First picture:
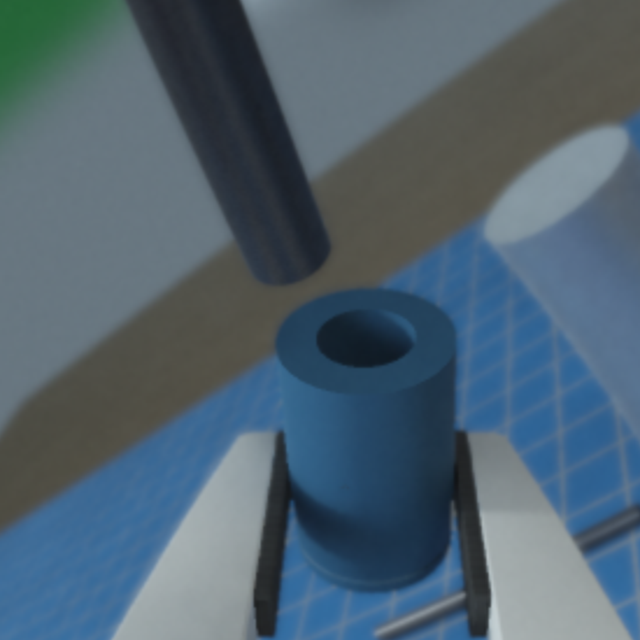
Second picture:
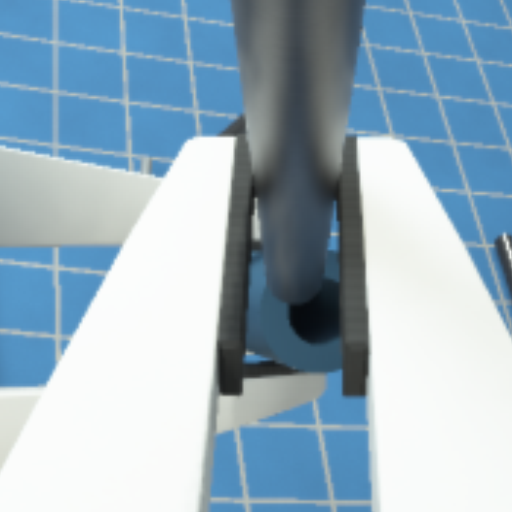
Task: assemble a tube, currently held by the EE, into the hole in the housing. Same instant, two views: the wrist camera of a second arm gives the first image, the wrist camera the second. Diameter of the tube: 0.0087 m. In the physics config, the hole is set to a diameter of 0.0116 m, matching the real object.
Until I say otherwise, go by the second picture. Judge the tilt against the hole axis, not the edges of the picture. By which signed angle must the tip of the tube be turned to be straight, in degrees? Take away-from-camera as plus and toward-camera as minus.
-17°
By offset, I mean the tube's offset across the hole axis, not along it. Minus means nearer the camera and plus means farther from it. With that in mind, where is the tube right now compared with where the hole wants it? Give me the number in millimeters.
-10 mm
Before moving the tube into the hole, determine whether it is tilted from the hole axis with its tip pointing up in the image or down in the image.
down
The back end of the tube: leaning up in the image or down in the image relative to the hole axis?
up
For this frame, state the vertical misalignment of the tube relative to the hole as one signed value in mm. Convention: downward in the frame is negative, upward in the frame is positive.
+5 mm
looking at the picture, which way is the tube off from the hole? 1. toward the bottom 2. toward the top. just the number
2
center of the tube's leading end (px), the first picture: (289, 253)
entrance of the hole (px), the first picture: (365, 337)
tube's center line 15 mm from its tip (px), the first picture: (240, 138)
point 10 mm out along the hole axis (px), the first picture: (362, 263)
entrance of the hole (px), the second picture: (321, 311)
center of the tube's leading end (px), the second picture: (294, 276)
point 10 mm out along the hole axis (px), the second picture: (339, 315)
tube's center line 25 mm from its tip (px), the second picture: (295, 246)
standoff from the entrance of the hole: 17 mm
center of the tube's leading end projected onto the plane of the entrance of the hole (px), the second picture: (266, 273)
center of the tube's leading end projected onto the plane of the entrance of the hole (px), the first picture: (301, 387)
